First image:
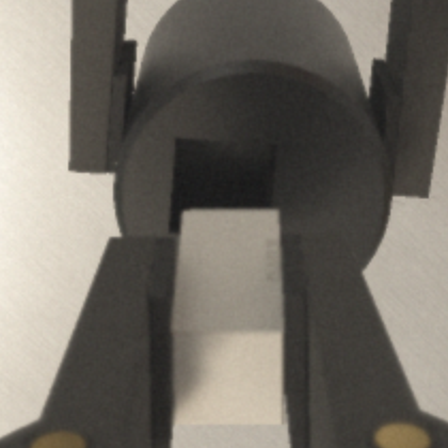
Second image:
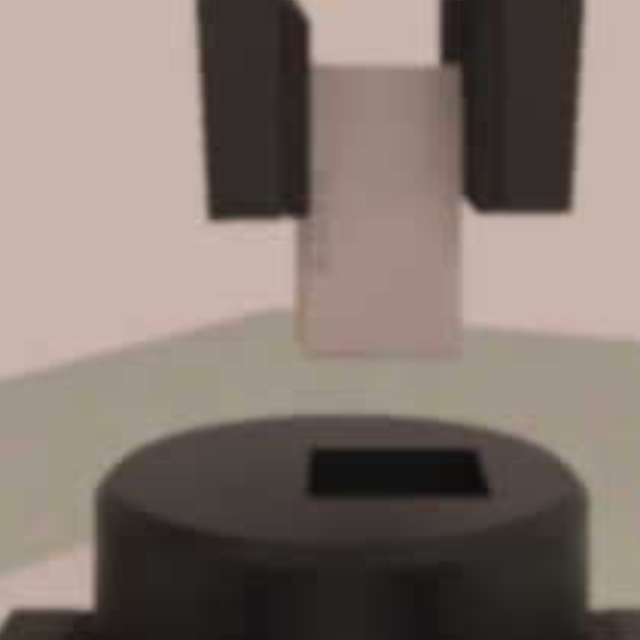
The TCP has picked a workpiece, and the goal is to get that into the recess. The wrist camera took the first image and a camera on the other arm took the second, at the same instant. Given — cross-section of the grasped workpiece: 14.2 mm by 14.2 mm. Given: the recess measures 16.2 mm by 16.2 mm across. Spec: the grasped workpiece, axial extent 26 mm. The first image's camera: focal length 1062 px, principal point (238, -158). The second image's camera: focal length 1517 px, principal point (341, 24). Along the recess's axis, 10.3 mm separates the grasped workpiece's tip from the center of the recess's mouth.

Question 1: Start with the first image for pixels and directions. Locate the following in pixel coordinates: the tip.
(231, 250)

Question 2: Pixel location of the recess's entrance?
(222, 189)

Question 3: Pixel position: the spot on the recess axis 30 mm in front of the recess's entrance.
(220, 295)

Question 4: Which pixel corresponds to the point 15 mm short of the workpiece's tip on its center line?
(229, 318)

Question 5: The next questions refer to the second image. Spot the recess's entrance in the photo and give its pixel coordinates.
(396, 471)

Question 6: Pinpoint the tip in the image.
(374, 349)

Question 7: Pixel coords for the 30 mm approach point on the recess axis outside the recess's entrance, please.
(396, 143)

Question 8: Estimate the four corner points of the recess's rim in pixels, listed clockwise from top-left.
(309, 448), (476, 448), (493, 498), (306, 498)

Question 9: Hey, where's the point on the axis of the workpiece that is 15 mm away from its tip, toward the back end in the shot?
(375, 190)

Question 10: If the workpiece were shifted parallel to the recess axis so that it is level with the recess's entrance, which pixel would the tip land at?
(374, 458)

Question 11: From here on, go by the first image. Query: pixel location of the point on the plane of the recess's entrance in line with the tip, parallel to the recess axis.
(231, 217)

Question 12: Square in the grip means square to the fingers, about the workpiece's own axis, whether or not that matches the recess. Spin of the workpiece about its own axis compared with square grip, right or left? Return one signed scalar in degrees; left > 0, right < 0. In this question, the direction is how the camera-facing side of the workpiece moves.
0

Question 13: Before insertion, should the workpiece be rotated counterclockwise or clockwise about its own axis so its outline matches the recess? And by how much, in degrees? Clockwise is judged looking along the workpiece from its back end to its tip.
clockwise, 6 degrees

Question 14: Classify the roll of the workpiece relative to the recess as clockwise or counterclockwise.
counterclockwise

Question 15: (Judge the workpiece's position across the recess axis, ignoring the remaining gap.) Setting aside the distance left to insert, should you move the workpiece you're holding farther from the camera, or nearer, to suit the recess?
Nearer

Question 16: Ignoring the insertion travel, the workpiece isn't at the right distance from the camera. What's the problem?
It's too far from the camera.

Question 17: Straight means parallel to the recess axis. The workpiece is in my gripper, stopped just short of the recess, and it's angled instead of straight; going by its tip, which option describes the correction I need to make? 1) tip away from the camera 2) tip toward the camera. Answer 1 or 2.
1
